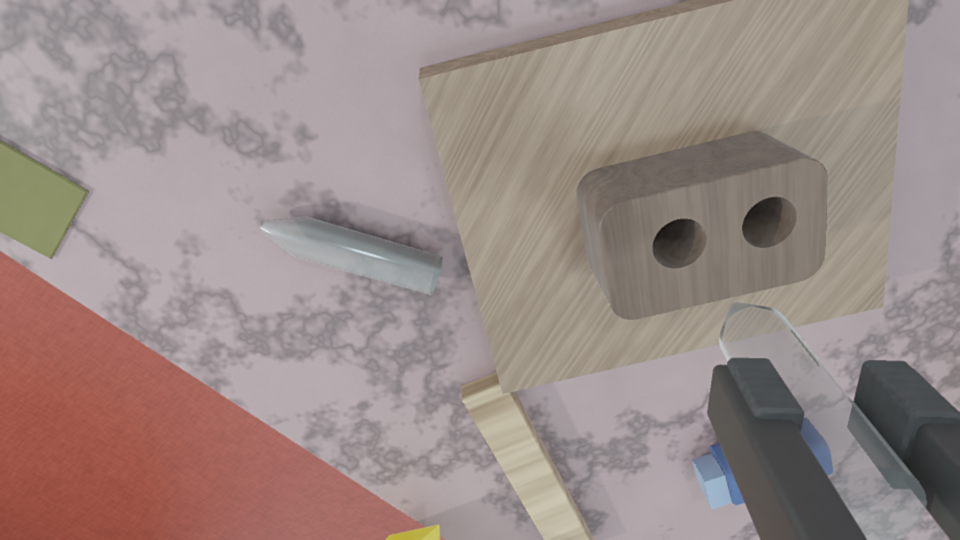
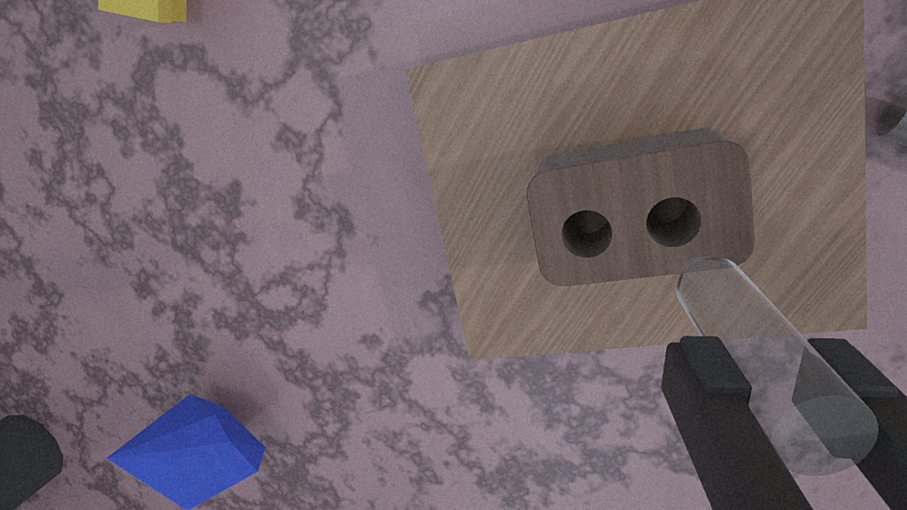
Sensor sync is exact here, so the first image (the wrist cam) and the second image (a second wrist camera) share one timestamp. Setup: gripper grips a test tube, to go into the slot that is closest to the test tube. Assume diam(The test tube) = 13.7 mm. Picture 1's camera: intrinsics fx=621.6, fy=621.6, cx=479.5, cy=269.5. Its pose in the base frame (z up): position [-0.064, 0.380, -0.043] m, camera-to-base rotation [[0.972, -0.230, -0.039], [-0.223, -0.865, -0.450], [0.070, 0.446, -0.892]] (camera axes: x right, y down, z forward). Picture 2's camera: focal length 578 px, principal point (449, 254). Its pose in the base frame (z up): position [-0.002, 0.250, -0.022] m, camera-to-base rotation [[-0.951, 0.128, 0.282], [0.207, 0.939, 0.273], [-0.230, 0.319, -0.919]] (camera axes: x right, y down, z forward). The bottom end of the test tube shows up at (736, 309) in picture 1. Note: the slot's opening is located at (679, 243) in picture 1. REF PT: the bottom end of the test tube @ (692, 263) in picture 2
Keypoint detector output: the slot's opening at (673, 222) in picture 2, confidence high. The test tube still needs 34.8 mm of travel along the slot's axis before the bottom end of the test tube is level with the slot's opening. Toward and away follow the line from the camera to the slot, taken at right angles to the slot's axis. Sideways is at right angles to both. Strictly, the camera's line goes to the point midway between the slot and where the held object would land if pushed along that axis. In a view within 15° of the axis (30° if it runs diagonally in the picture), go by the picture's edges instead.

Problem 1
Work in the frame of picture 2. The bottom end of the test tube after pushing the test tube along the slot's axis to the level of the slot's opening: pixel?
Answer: (673, 222)

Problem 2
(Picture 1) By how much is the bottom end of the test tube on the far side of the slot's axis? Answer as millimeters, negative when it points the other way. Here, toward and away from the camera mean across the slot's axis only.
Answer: 0.0

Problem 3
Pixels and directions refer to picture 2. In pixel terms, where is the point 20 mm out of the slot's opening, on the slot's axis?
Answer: (683, 243)

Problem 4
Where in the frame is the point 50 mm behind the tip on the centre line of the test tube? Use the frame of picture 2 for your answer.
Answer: (793, 397)

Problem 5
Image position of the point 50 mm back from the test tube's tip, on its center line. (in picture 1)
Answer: (839, 464)

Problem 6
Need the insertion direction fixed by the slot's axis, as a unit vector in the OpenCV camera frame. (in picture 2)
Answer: [0.23, -0.32, 0.92]

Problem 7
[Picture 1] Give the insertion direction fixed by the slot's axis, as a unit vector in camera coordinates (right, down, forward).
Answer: [-0.07, -0.45, 0.89]

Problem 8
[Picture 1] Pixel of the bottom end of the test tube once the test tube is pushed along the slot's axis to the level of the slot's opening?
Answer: (679, 243)

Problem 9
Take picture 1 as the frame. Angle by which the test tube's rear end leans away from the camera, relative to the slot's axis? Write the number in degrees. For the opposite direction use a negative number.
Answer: -8.6

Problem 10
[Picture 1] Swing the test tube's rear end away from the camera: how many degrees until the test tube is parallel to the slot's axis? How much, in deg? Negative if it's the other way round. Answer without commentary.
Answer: 8.6

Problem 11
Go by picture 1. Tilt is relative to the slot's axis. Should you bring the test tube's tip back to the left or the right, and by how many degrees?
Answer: The left, 3.8°

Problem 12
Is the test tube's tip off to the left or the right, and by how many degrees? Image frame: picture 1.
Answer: The right, 3.8°

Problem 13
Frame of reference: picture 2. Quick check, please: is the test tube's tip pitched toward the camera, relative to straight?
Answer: Yes
